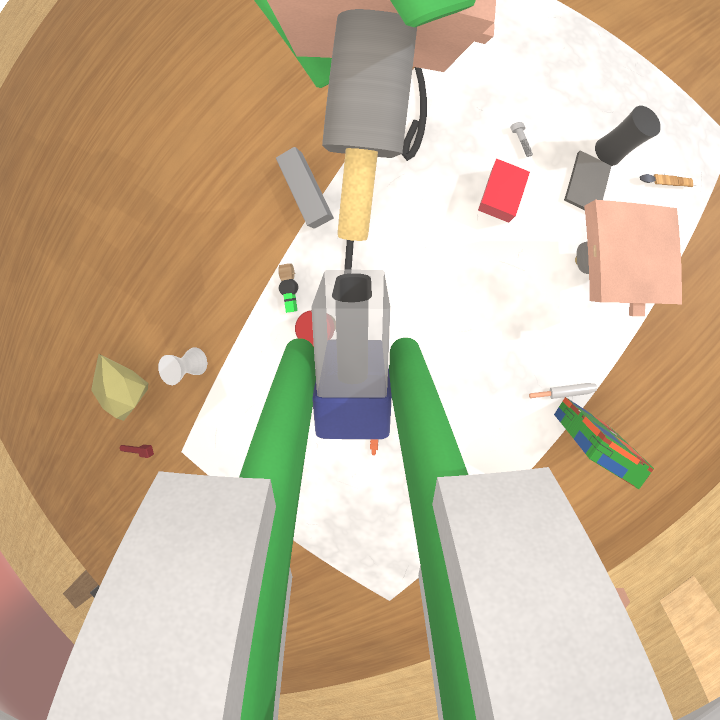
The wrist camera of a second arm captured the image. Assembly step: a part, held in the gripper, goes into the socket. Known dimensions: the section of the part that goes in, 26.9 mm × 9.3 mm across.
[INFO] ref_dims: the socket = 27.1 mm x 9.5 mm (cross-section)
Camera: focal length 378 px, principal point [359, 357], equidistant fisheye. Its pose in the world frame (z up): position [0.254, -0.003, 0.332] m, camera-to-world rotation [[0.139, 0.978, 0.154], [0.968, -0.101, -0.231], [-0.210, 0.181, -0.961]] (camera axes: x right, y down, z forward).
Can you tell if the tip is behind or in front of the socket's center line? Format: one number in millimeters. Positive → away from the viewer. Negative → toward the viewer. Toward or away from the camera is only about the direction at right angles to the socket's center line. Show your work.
Tip at [352, 233], socket at [352, 286]
Gap along the axis ≈ 14.4 mm
Pushed straight in, it lands at [352, 275]
Its miss has a component of 10.3 px away from the viewer
Scale that way ≈ 0.9 px/mm
Offset = 10.3 / 0.9 = 11.4 mm
Answer: 11.4
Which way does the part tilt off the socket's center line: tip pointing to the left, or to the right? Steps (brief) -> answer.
Tip at [352, 233]
50 mm back along its center line: [369, 83]
If it were straight, that would be at [351, 82]
The difference has a component of 17.3 px to the right
At about 3.27 px/mm, that's 17.3 / 3.27 = 5.3 mm
Its back end leans asin(5.3 / 50) = 6° that way, so its tip points to the left
Answer: left
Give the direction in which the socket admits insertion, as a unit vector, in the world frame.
[0.93, -0.20, -0.30]
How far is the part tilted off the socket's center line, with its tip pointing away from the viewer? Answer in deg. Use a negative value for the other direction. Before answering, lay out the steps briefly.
If it were straight, the part would be seen about 80° from end-on
It's seen about 81° from end-on
Its back end leans 81 - 80 = 1° away from the viewer, so its tip points toward the viewer
Answer: -1
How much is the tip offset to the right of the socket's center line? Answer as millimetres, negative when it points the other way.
0.1
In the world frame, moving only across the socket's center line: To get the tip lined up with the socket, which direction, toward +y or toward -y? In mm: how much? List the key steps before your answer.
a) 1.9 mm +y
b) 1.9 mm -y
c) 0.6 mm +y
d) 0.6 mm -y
Move to the right ≈ -0.1 mm, along [0.13, 0.97, -0.23]
Move away from the viewer ≈ -11.5 mm, along [-0.33, -0.17, -0.93]
y: -0.1 × 0.97 + -11.5 × -0.17 = 1.9 mm
Answer: a
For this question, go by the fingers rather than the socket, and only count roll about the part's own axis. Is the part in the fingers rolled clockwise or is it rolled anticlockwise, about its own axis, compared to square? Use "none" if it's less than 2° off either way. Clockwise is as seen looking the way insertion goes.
clockwise
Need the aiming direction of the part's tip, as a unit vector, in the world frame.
[0.92, -0.30, -0.26]
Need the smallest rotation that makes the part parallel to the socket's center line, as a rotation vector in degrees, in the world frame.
[2, 2, 5]
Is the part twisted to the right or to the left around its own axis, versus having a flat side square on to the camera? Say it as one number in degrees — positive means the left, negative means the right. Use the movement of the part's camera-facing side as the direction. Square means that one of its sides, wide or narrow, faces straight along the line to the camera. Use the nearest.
-1
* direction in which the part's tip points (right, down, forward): [-0.10, 0.88, 0.46]
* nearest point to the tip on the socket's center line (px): [352, 240]
